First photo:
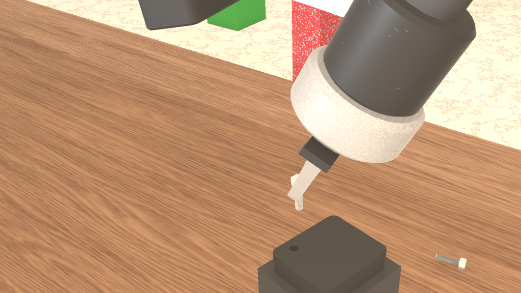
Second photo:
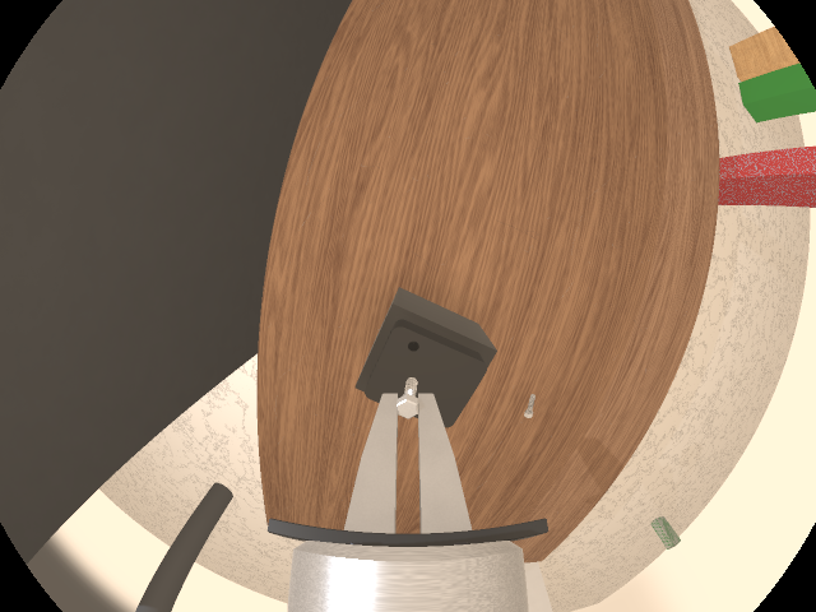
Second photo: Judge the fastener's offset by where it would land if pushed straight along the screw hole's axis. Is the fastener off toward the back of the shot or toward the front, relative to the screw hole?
Toward the back
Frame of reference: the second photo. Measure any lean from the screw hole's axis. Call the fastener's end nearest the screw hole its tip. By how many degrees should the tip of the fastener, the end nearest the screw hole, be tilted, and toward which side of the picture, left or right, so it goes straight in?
3° to the left
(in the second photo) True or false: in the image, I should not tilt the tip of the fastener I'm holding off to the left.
False
